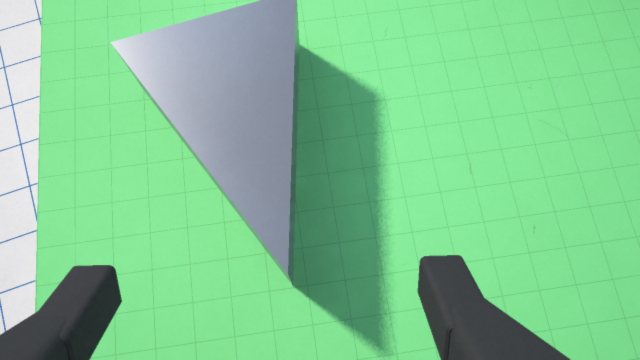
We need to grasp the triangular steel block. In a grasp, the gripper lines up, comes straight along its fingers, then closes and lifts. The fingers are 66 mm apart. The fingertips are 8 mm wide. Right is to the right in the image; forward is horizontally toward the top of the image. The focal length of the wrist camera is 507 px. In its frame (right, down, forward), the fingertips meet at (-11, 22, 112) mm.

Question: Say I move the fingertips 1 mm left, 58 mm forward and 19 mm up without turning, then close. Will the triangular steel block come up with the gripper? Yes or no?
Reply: No
